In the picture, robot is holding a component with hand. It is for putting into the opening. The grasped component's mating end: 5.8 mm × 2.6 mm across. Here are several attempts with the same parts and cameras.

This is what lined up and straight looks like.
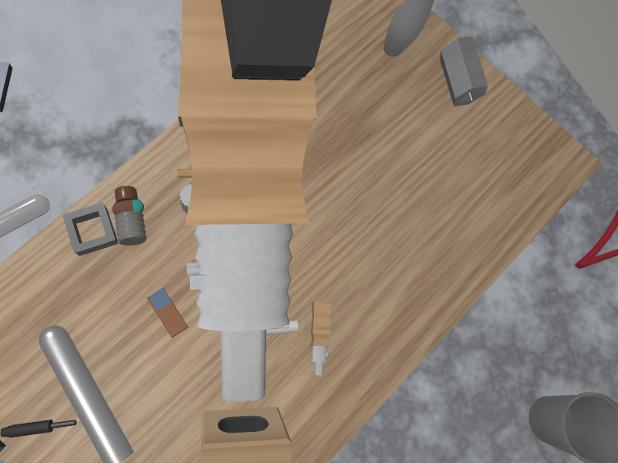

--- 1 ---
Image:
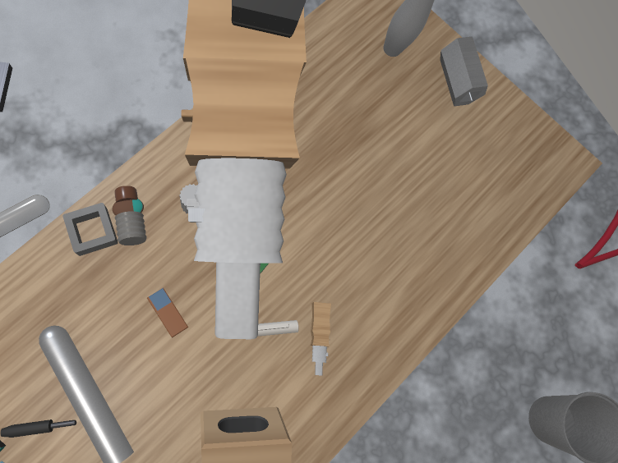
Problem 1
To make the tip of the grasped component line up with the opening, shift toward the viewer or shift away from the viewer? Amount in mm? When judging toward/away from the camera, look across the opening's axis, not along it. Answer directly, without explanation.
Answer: 3.0 mm toward
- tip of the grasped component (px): (236, 336)
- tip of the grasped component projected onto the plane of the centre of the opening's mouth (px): (236, 411)

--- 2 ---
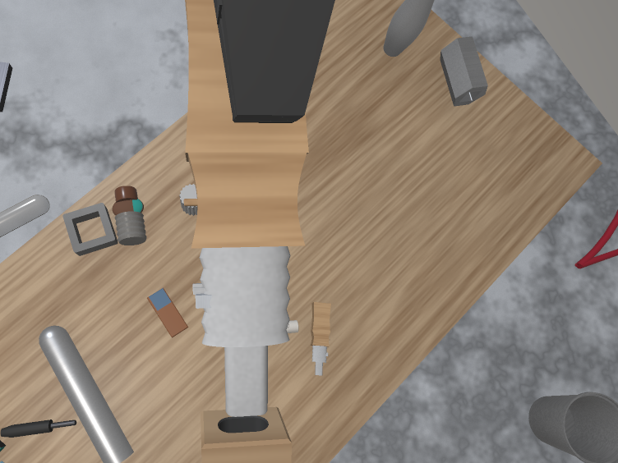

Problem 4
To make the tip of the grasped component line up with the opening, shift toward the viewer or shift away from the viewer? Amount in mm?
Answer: 1.4 mm toward
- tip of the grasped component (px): (246, 411)
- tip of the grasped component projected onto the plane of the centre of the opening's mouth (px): (246, 418)

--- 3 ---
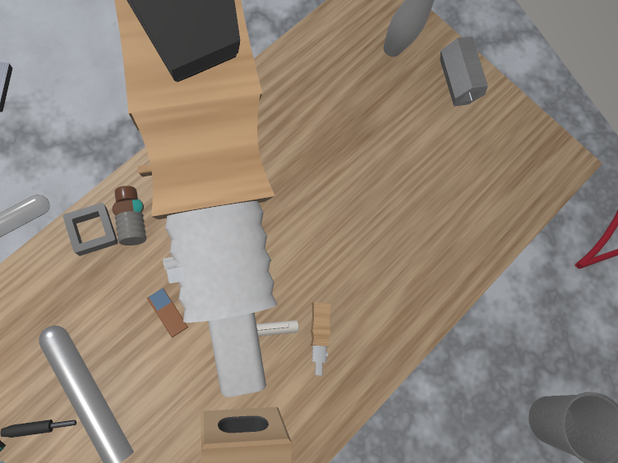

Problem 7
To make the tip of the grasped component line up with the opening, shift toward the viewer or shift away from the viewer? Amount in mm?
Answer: 1.8 mm away
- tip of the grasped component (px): (243, 390)
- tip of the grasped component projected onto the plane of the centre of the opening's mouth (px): (243, 432)
